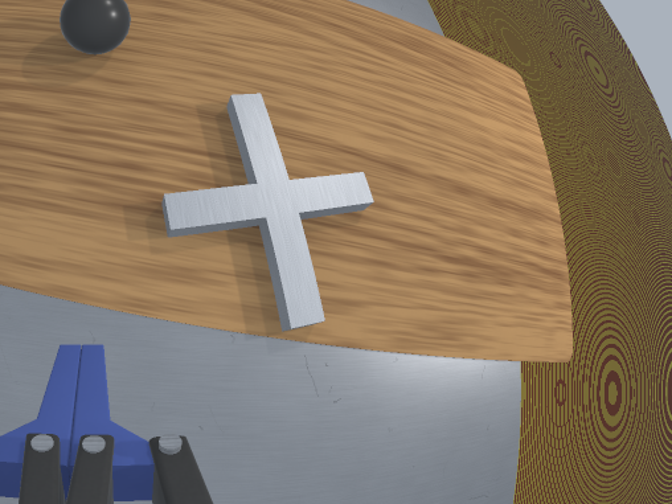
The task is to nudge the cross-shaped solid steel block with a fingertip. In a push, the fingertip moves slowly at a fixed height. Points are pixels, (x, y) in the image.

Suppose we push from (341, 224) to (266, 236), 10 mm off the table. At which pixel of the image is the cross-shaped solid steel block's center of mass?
(274, 202)

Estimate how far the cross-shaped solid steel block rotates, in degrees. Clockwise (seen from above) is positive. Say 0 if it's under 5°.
20
